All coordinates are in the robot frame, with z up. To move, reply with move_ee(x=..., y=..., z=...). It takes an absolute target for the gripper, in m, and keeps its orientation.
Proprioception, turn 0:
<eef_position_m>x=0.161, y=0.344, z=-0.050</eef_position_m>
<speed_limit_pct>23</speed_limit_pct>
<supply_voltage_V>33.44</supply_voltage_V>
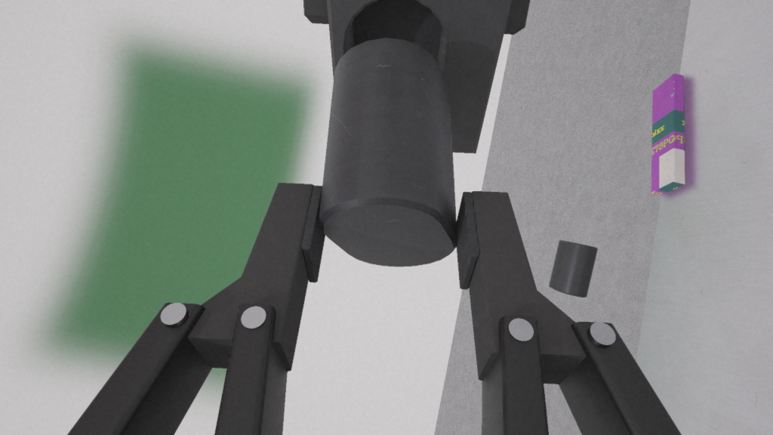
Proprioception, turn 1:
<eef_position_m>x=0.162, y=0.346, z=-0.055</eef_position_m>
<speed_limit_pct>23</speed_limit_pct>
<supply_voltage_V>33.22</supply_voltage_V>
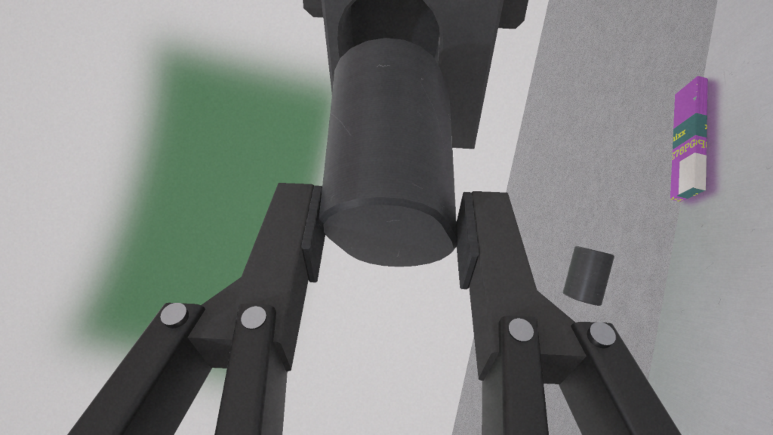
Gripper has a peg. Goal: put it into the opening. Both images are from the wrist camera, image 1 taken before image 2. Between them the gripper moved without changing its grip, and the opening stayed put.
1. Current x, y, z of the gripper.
x=0.162, y=0.346, z=-0.055
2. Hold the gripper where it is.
move_ee(x=0.162, y=0.346, z=-0.055)
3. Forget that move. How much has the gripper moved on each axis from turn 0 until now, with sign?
x=0.001, y=0.002, z=-0.005
